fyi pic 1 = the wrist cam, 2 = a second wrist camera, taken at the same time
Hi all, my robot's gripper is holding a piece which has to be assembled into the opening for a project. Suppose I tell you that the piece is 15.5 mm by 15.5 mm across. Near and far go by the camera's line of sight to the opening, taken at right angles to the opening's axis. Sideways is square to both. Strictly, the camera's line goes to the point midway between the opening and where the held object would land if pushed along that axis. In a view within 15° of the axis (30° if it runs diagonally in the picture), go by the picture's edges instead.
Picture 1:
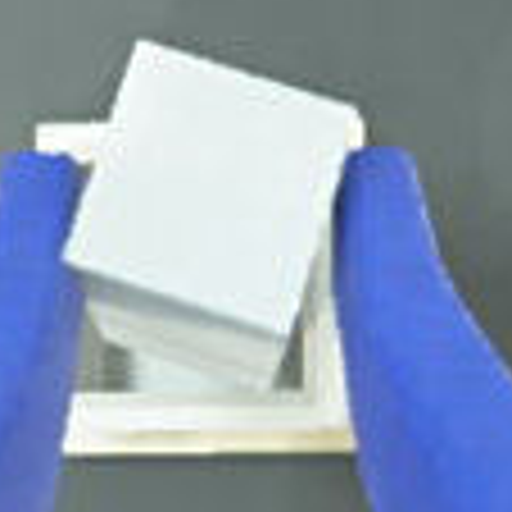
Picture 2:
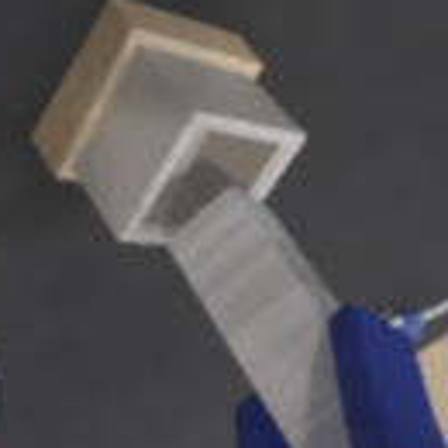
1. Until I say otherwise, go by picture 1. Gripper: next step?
Swing the piece's back end 6.2° to the left and 4.3° toward the bottom of the picture, pivoting on its leading end. Roll it 18.6° anticlockwise, as seen from its back end. Move the piece 3 mm to the left. Then push it straight in.
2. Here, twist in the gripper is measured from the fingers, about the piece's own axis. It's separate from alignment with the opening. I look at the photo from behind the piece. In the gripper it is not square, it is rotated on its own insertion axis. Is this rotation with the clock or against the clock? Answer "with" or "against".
with
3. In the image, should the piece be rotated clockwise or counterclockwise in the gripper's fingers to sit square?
counterclockwise
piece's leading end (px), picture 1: (212, 283)
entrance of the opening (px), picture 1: (185, 272)
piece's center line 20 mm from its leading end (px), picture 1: (212, 250)
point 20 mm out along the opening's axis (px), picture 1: (156, 257)
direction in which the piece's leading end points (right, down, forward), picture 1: [0.01, 0.32, 0.95]
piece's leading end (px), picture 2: (218, 224)
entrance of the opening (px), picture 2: (215, 188)
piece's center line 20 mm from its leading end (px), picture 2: (276, 311)
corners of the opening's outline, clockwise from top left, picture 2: (201, 132), (285, 148), (226, 235), (142, 229)
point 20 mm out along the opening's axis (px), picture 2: (273, 262)
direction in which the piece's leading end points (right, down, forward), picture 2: [-0.47, -0.75, 0.46]
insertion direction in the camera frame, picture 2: [-0.47, -0.67, 0.57]
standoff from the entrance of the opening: 6 mm
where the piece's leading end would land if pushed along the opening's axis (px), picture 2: (200, 201)
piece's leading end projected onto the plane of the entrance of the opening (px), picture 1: (219, 287)
